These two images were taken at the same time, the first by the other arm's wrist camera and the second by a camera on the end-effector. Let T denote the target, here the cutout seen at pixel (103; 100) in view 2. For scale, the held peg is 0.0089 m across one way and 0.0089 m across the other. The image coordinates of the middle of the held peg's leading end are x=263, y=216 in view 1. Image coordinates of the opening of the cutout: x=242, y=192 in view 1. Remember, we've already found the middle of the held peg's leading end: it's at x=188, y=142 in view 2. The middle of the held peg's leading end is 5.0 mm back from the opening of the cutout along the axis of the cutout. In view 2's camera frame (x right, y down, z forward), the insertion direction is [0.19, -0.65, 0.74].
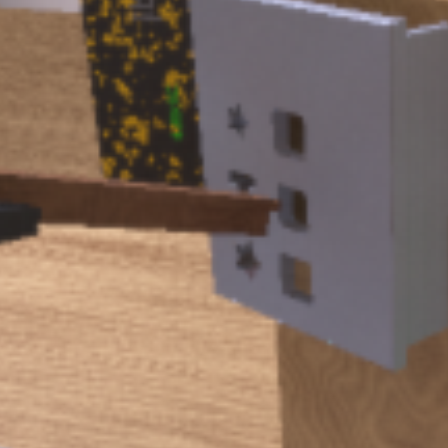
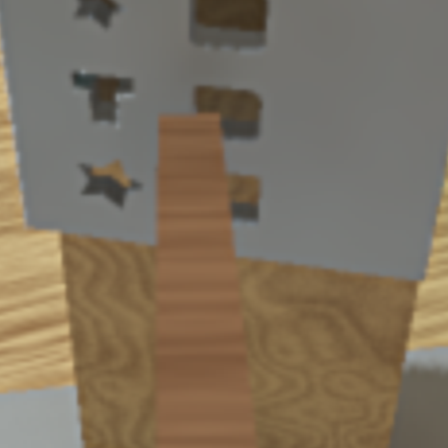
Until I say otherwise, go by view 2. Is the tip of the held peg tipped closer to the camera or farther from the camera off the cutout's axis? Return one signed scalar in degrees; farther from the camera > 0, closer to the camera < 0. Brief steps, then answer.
If it were straight, the held peg would be seen about 46° from end-on
It's seen about 25° from end-on
Its tail end leans 46 - 25 = 21° closer to the camera, so its tip points farther from the camera
Answer: 21

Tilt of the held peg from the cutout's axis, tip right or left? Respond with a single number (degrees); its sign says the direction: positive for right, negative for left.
-6

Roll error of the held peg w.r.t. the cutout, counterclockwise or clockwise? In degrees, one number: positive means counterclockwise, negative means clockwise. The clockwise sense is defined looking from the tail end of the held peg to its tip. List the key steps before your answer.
Across its tip, its midline runs from x=157, y=142 to x=219, y=141
Matched to the cutout, that would run from x=157, y=142 to x=219, y=142
So it's rolled about 2° counterclockwise
Answer: 2
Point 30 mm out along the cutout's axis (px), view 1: x=139, y=223
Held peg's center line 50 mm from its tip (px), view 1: x=109, y=204
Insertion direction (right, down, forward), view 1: [0.67, -0.34, 0.66]
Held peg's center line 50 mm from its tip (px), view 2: x=199, y=346
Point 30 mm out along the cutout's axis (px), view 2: x=52, y=256
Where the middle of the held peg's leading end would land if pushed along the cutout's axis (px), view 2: x=194, y=118
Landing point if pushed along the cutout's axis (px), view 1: x=279, y=211

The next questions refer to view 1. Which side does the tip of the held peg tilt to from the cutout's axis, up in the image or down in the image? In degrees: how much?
Down, 13°
